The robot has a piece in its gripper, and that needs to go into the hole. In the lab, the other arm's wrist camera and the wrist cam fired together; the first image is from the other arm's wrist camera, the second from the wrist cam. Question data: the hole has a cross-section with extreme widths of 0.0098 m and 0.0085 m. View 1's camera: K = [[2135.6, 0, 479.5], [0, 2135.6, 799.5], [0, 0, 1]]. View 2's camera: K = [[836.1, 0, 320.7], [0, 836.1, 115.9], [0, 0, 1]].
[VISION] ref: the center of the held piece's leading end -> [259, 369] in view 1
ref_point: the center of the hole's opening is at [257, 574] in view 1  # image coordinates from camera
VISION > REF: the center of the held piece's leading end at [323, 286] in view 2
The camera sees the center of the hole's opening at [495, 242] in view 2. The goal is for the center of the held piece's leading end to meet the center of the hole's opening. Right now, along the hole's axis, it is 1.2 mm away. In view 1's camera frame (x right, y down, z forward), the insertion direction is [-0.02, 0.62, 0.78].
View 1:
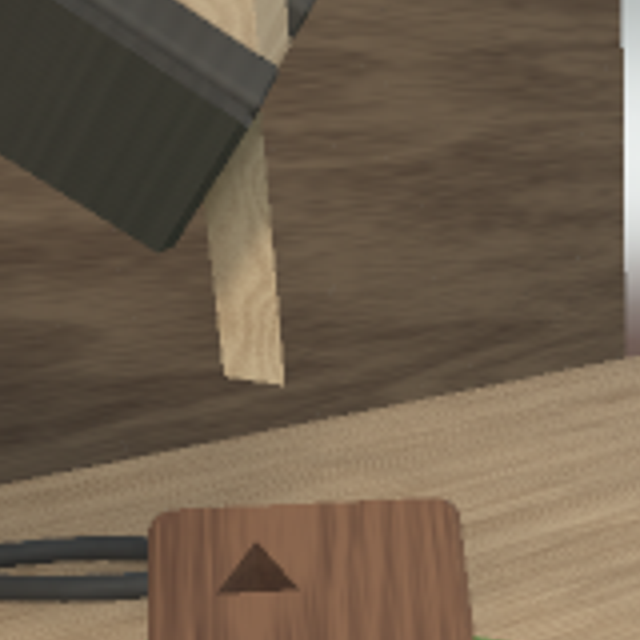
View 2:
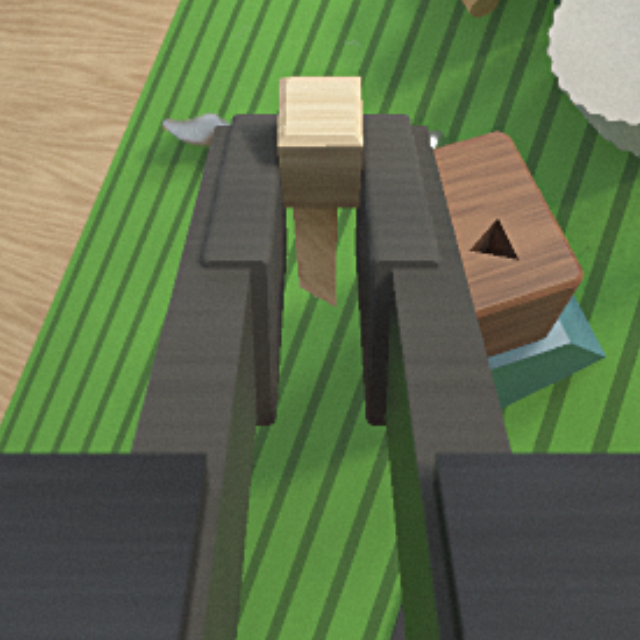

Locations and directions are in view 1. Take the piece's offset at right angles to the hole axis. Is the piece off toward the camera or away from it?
away
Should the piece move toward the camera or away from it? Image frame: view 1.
toward
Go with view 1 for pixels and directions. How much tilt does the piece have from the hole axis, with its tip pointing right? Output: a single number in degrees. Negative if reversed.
1
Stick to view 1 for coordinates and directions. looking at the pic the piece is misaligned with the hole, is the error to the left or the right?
to the right
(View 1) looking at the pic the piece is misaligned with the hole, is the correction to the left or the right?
to the left
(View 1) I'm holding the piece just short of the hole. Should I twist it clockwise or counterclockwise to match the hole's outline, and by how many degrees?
Counterclockwise, 18 degrees.
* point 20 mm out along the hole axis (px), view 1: [246, 446]
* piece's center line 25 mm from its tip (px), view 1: [243, 202]
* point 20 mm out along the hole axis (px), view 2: [514, 192]
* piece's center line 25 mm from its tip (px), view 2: [322, 229]
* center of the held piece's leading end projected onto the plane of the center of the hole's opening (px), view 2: [323, 289]
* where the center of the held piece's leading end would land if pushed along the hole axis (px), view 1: [260, 376]
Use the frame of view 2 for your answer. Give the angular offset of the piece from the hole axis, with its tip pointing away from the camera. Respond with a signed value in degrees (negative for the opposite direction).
1
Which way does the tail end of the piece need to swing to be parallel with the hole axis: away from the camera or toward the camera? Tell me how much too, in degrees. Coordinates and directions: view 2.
away, 1°
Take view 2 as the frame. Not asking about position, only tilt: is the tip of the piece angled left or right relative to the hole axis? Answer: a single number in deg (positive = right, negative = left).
0
